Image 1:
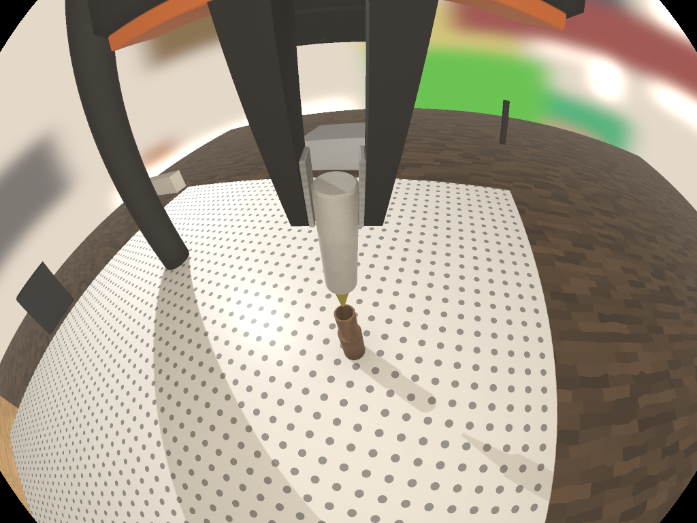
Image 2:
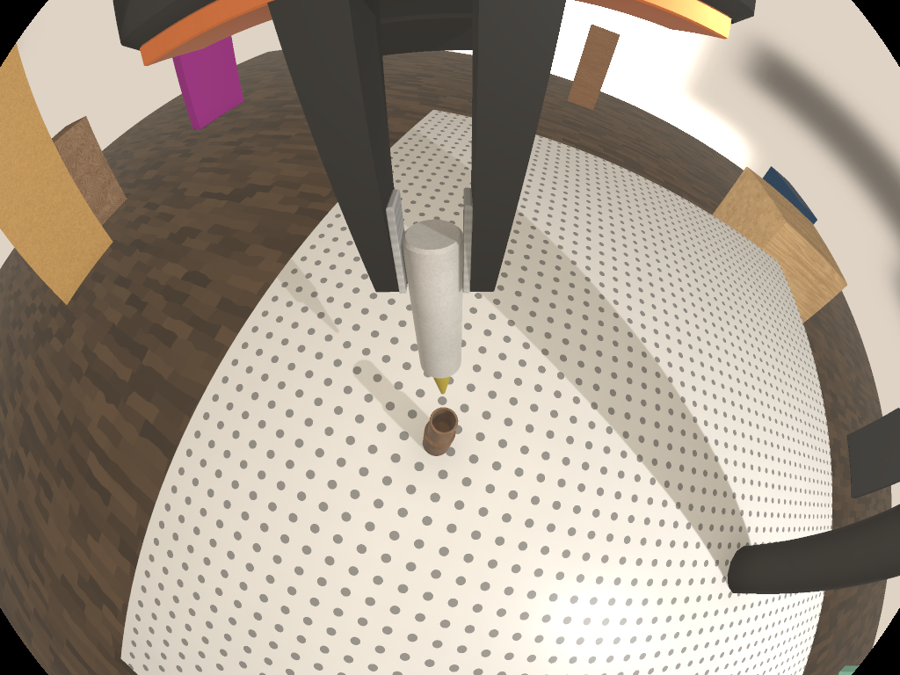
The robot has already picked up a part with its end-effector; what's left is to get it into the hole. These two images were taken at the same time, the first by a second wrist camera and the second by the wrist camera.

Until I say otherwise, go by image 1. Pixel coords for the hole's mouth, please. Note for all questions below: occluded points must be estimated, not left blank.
[344, 312]

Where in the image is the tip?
[342, 305]

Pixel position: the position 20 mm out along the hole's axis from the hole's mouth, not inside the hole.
[339, 295]

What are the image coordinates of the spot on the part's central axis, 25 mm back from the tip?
[341, 283]

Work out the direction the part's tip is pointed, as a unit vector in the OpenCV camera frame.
[0.02, 0.61, 0.79]

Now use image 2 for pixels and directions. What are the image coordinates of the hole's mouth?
[443, 420]

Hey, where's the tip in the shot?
[442, 392]

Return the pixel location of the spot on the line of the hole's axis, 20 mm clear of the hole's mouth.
[447, 410]

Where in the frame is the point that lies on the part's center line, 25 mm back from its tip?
[441, 364]

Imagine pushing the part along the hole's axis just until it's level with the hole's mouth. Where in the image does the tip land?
[439, 405]

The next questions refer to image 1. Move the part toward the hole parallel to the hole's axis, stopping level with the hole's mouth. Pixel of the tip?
[347, 322]

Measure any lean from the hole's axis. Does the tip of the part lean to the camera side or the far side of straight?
It leans to the far side, by 10°.

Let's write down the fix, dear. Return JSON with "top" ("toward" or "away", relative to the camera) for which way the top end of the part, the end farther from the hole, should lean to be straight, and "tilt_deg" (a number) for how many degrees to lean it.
{"top": "away", "tilt_deg": 10}

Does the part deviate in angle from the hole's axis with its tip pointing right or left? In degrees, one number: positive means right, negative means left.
-5

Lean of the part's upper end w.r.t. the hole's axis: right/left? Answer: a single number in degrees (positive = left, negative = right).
-5

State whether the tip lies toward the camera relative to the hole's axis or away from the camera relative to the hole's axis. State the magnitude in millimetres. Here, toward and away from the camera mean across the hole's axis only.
9.2 mm toward
